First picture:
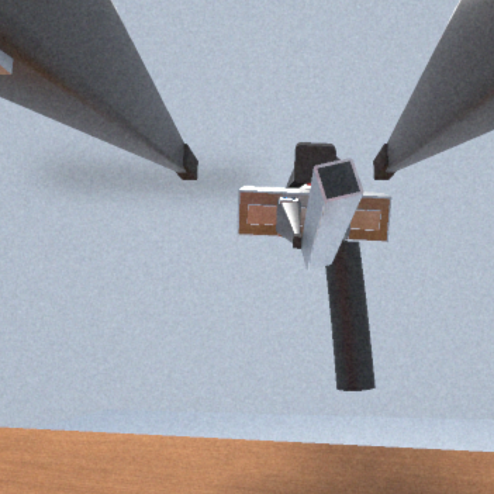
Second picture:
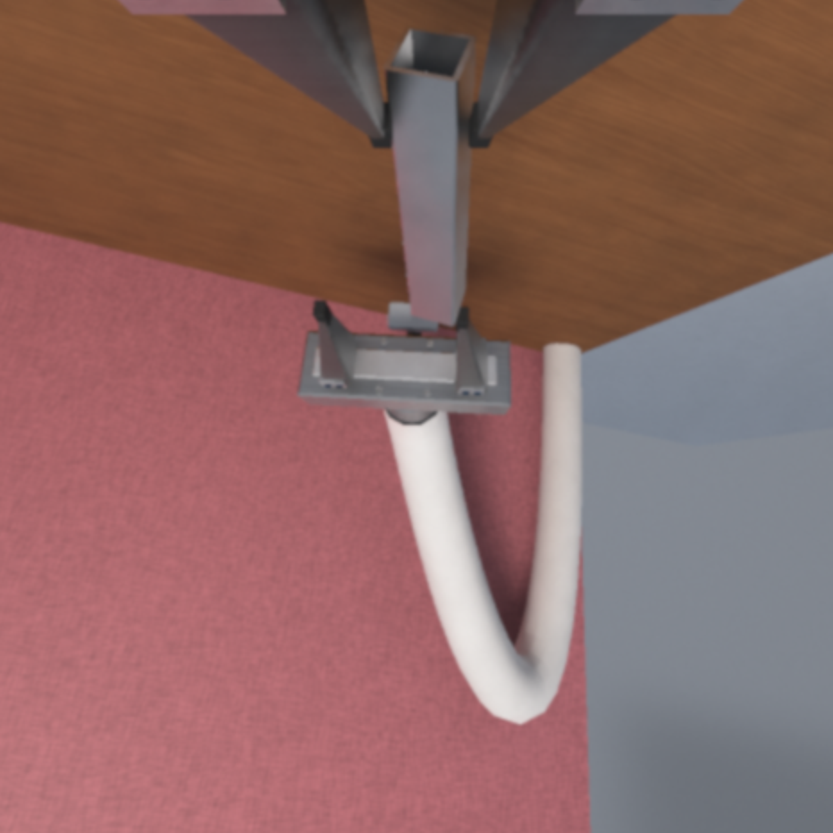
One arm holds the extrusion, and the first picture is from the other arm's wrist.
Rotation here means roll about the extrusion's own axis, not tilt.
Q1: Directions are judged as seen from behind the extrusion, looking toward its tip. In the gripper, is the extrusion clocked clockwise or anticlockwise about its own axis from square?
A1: clockwise
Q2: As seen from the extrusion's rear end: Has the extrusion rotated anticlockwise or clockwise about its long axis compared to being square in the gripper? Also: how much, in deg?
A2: clockwise, 17°
